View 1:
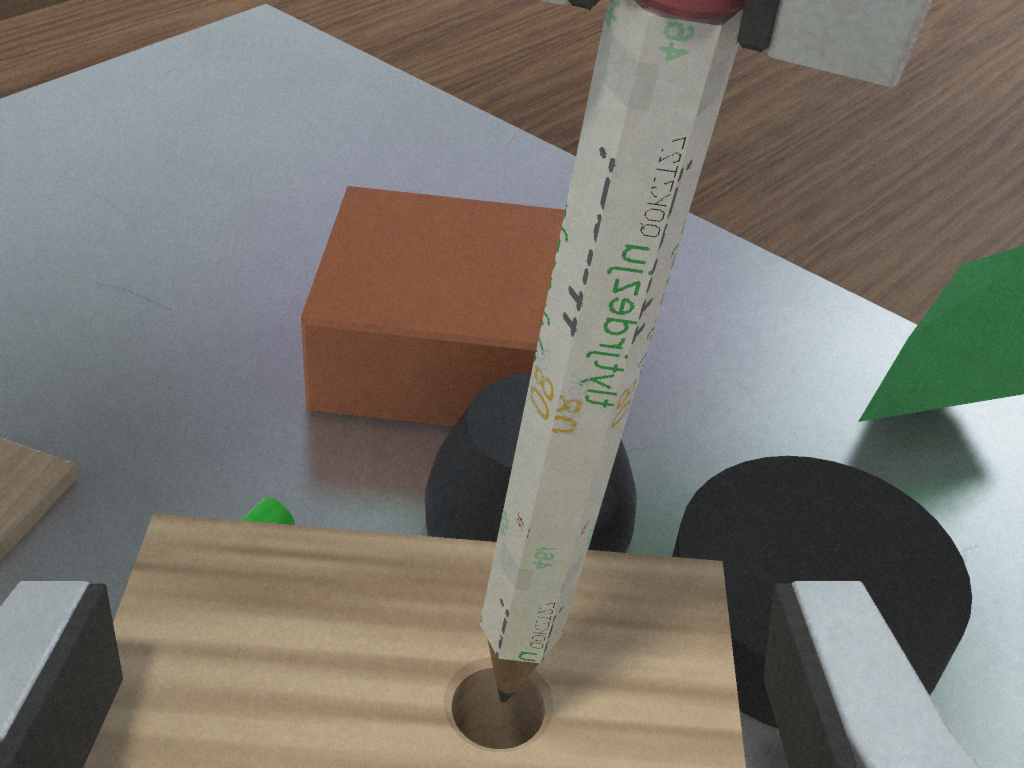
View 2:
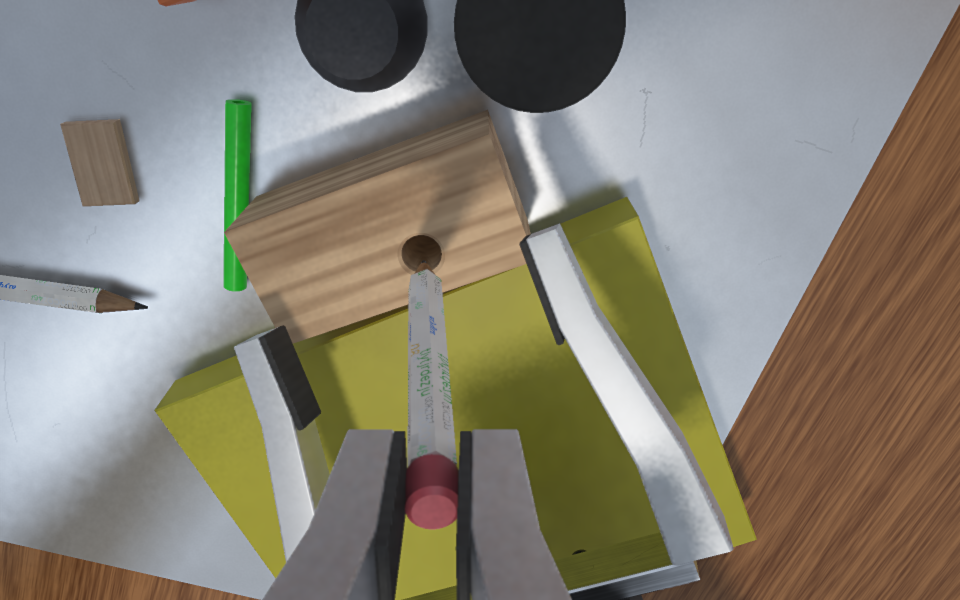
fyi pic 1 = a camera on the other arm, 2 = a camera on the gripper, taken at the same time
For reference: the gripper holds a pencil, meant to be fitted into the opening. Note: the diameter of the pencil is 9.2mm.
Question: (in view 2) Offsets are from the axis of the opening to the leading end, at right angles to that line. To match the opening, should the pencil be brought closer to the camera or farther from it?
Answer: Closer
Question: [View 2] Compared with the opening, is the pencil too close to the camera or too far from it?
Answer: Too far
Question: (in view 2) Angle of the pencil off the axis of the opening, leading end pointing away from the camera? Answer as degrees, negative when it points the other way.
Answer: -1
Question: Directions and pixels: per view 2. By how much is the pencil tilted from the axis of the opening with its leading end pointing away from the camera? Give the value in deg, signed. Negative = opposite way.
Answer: -1
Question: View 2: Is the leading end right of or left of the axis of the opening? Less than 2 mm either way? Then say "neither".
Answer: neither
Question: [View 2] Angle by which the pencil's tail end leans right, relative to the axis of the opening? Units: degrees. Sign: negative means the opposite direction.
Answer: +5
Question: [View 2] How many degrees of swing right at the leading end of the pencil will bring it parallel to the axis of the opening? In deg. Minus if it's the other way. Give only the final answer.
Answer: +5
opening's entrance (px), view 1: (498, 702)
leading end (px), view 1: (503, 699)
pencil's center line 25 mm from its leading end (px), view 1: (534, 577)
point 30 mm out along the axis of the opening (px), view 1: (517, 540)
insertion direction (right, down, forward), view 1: [-0.07, 0.75, 0.66]
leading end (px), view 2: (423, 261)
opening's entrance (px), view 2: (421, 255)
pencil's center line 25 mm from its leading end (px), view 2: (425, 301)
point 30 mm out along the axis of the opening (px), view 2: (413, 299)
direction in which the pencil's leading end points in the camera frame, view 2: [-0.08, -0.45, 0.89]
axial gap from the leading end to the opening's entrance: 2.6 mm
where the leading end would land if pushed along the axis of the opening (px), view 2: (424, 258)
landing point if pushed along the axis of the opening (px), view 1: (502, 711)
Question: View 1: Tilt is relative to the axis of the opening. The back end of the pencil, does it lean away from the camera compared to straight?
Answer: No
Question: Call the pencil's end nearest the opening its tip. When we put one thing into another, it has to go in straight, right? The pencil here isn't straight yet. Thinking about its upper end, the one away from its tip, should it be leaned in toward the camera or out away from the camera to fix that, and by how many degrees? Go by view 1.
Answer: Out away from the camera, 3 degrees.
